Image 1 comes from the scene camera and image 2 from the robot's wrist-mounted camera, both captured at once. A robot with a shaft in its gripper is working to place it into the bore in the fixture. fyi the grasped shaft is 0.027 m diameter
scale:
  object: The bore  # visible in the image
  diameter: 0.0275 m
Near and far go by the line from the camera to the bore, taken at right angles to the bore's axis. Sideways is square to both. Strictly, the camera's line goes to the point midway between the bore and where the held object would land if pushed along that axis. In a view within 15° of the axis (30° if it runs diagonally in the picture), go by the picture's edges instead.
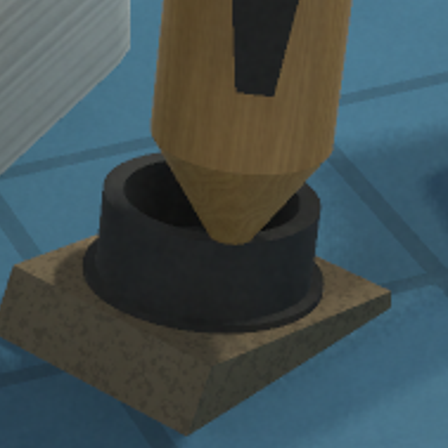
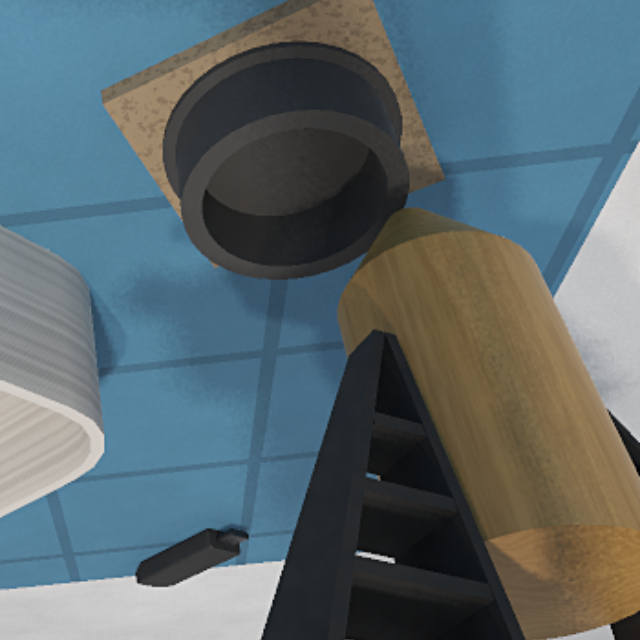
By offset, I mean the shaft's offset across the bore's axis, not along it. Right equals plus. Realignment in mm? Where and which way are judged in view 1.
-3.4 mm
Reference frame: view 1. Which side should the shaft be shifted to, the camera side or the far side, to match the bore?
The far side, 17.2 mm.
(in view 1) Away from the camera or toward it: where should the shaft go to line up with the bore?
Away from it
